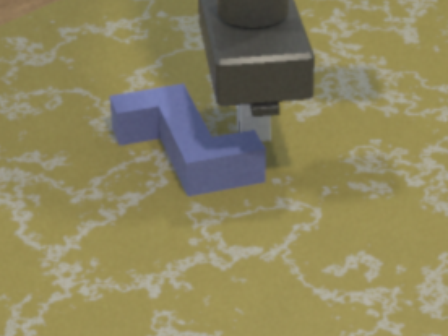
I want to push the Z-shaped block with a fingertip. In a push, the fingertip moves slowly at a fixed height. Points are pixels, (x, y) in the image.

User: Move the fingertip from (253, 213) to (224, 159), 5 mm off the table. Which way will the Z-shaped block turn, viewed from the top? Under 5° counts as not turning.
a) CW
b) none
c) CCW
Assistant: c
